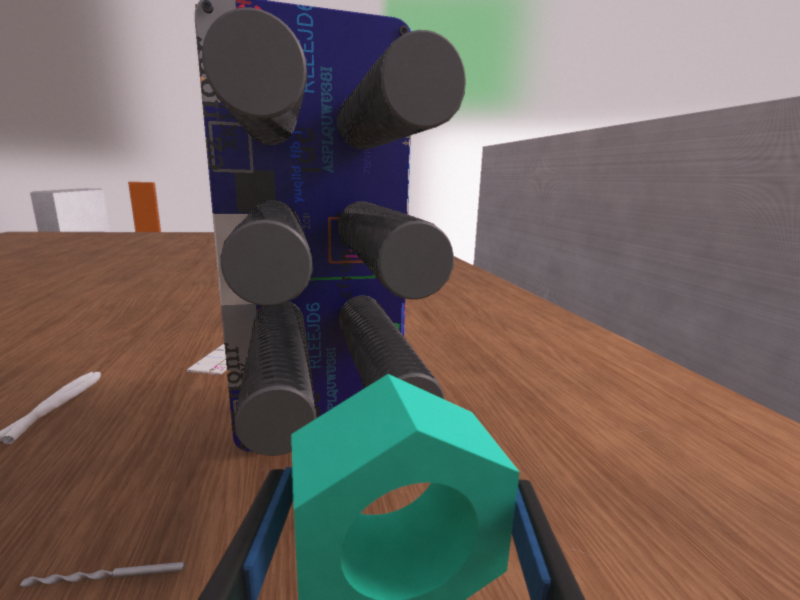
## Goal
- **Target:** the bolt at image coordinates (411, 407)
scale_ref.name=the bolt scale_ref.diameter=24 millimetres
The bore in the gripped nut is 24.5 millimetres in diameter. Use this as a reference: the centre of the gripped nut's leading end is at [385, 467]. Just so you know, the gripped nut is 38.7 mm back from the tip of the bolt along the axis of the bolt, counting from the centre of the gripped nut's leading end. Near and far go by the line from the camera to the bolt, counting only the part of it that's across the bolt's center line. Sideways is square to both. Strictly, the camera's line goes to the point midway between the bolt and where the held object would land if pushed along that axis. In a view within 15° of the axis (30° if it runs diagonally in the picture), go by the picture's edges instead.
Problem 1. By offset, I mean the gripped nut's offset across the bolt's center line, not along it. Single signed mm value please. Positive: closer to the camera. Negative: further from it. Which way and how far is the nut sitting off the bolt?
16.1

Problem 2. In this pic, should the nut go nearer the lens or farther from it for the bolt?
Farther

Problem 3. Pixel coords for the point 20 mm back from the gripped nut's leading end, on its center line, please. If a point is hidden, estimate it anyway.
[411, 541]

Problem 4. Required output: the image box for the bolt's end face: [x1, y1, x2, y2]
[378, 376, 443, 437]

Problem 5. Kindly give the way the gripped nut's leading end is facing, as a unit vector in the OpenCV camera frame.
[-0.26, -0.27, 0.93]

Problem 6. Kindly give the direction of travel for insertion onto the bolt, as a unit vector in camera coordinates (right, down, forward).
[-0.26, -0.27, 0.93]

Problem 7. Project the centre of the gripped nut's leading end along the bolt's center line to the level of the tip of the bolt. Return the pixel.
[356, 384]

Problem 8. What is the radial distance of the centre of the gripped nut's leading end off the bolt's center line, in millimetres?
20.3 mm
